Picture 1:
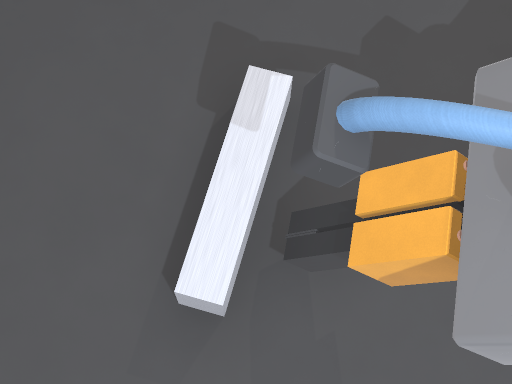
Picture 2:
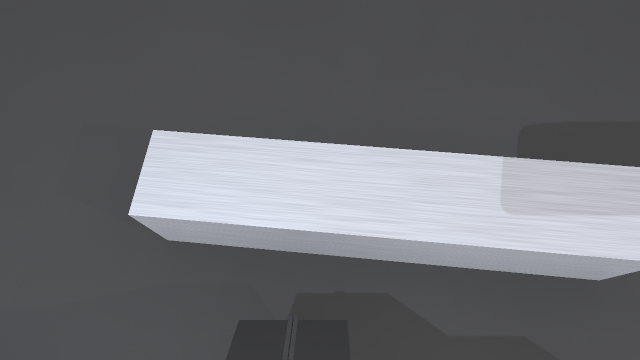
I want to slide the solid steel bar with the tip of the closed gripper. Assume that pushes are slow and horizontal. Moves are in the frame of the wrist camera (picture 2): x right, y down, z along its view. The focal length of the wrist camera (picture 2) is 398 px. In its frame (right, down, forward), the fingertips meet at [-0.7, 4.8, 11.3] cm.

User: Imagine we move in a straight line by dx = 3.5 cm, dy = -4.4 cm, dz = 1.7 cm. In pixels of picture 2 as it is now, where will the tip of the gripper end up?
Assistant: [404, 191]

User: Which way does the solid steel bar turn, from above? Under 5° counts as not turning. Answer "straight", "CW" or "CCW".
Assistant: straight

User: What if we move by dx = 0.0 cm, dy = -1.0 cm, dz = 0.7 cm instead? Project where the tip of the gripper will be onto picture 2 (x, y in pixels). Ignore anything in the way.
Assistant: [296, 305]
